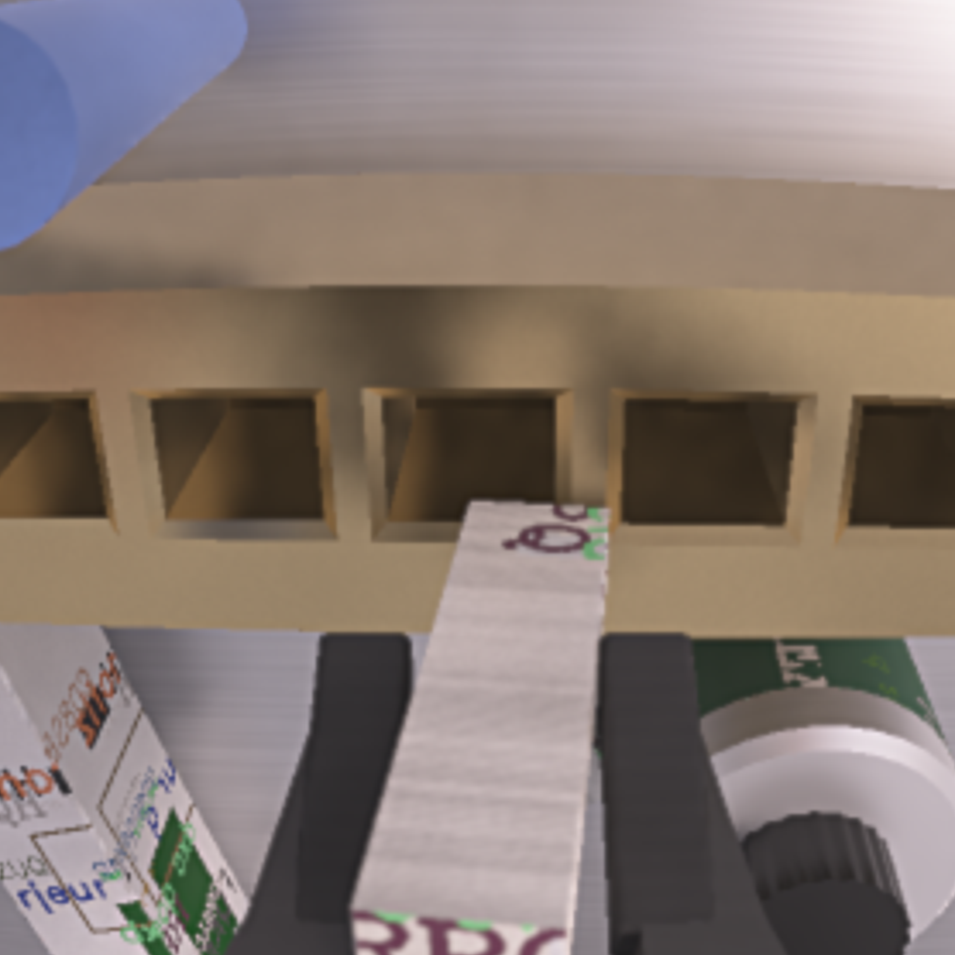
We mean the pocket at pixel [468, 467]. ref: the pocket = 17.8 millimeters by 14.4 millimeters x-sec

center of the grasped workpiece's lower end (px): (539, 549)
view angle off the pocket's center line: 26 deg
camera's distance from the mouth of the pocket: 12.9 cm
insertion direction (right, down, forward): [0.03, -0.48, 0.87]
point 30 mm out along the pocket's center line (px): (446, 628)
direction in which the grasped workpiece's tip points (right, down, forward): [0.12, -0.50, 0.86]

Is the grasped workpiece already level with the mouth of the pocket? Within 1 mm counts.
yes
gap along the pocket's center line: 0.8 mm
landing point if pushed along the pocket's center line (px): (539, 545)
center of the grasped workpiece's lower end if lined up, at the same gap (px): (468, 471)
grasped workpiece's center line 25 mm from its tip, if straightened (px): (536, 690)

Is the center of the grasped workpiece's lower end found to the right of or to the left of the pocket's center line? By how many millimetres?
7.9 mm right

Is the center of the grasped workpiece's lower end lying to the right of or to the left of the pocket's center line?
right

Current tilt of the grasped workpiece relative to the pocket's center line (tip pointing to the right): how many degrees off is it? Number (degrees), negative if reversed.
+5

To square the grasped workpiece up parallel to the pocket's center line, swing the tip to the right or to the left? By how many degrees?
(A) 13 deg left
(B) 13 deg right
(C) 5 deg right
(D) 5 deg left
D

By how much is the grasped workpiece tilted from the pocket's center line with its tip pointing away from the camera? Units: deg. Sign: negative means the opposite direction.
-1

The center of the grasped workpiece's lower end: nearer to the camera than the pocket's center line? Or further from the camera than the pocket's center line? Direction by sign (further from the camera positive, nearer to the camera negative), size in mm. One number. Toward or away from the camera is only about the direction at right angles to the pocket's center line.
+8.5

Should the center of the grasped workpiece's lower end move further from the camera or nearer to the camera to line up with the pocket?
nearer

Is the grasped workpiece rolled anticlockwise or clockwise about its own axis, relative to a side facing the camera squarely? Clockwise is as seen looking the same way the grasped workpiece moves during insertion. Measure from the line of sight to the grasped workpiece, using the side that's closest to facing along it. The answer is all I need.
anticlockwise
